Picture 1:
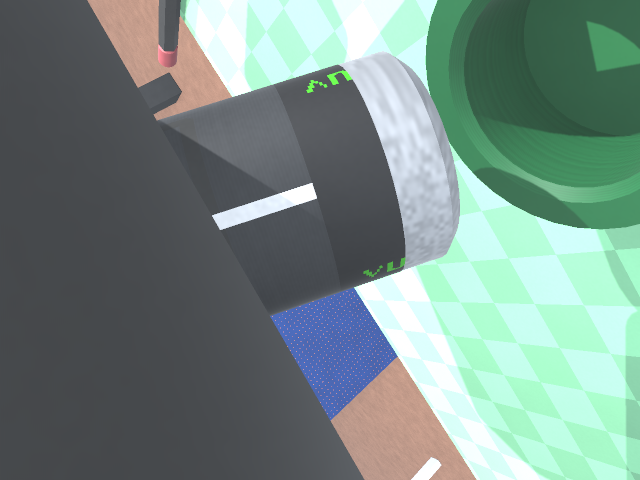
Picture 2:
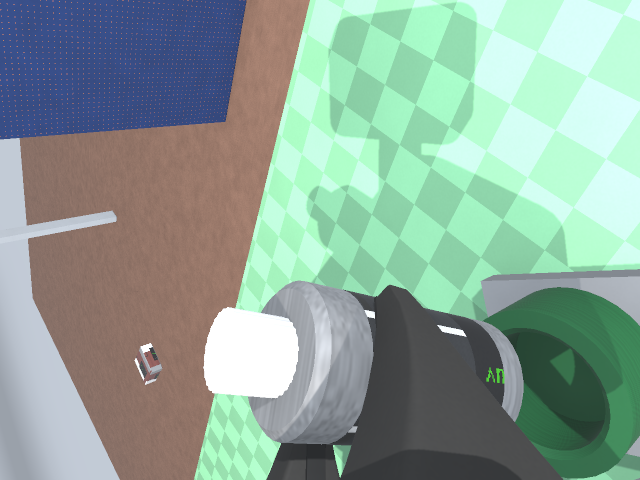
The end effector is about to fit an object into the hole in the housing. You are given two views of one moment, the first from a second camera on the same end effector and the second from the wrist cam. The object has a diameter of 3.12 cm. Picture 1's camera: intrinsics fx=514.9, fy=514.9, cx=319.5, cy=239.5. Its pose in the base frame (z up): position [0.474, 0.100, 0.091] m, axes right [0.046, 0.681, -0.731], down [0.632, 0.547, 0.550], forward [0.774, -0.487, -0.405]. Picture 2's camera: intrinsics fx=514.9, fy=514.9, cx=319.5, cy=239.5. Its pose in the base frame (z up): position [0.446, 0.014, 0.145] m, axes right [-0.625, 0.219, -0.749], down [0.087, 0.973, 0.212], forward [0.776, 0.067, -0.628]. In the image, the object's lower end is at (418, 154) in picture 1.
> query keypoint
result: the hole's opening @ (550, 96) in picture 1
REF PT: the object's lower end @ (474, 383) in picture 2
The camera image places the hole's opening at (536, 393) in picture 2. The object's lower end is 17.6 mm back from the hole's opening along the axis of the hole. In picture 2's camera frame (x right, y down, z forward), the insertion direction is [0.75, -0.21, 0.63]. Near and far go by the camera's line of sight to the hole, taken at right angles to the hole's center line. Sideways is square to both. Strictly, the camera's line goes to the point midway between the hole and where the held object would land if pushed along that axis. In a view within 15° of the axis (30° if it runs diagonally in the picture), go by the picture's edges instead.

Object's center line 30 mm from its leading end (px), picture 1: (225, 217)
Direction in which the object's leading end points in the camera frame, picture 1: [0.95, -0.32, 0.06]
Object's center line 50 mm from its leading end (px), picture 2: (306, 360)
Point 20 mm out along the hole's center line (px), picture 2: (496, 426)
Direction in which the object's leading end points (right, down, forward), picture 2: [0.83, 0.23, 0.51]
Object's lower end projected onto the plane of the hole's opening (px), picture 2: (510, 358)
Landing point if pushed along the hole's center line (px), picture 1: (488, 102)
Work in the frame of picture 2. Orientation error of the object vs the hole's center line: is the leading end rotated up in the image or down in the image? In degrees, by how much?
Down, 25°
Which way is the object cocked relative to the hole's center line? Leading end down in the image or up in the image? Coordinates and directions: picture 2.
Down
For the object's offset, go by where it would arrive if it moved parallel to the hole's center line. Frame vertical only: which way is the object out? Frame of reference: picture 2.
Toward the top
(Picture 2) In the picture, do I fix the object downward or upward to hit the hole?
Fix it downward in the picture.
